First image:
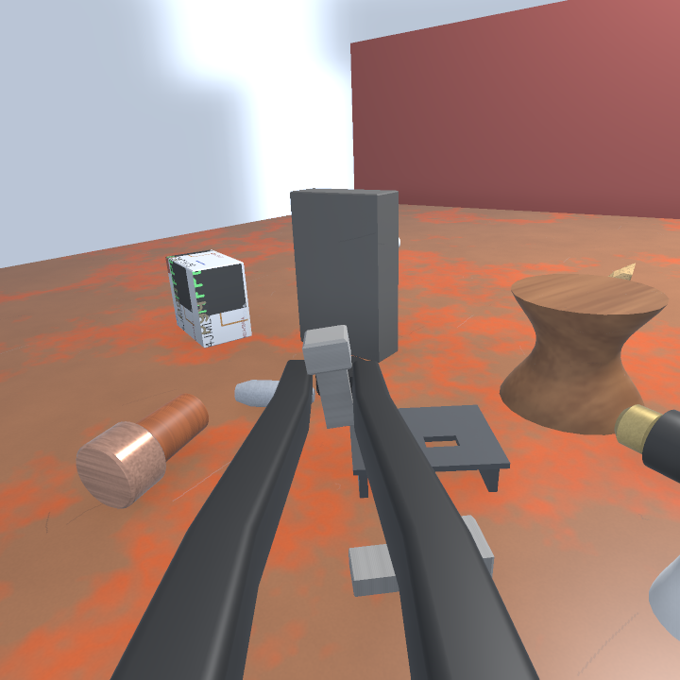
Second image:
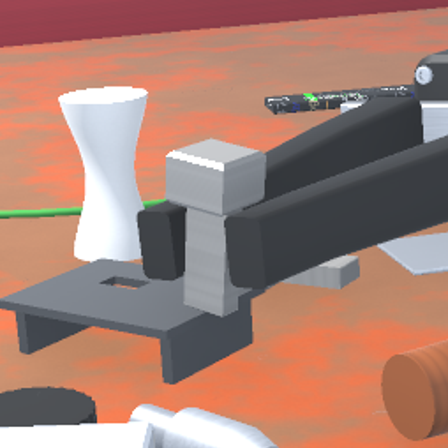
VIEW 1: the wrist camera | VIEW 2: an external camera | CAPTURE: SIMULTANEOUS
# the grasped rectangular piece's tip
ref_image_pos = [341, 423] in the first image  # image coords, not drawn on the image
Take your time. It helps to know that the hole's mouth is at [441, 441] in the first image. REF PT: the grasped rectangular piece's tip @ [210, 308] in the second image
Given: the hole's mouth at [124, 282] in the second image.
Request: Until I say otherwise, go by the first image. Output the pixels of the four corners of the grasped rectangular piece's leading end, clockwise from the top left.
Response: [327, 421], [355, 417], [356, 425], [327, 429]
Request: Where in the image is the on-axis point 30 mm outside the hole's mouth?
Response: [444, 364]
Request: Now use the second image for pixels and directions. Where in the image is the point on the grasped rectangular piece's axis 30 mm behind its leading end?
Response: [215, 179]
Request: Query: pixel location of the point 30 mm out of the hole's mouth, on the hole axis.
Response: [114, 161]
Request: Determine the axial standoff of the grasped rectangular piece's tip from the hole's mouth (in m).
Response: 0.0020 m
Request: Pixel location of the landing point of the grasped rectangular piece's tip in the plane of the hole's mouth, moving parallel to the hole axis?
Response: [211, 316]
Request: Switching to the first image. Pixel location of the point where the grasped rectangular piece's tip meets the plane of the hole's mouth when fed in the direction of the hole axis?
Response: [341, 427]
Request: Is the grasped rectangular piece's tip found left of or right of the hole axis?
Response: left
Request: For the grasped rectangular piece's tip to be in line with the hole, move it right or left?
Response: right
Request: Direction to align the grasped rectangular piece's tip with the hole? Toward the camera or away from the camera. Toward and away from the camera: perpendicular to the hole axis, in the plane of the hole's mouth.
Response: toward
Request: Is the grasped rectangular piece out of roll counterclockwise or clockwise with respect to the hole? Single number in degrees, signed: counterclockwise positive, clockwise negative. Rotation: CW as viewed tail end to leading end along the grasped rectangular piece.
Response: -1
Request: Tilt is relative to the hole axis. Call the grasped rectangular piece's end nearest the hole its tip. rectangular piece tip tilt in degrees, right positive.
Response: 7
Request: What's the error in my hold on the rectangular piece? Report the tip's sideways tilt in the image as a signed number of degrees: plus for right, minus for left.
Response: 7°
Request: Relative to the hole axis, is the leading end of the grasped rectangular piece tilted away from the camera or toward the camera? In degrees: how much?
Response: away, 1°
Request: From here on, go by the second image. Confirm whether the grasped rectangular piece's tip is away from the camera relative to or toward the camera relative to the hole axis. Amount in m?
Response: toward, 0.0314 m
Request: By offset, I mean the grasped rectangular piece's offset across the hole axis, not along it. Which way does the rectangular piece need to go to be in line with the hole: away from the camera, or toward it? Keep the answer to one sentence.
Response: It needs to go away from the camera.
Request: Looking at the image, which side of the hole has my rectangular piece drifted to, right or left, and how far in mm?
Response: Right, 19.6 mm
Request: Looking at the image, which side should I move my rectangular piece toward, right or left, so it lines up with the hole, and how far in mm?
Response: Left, 19.6 mm
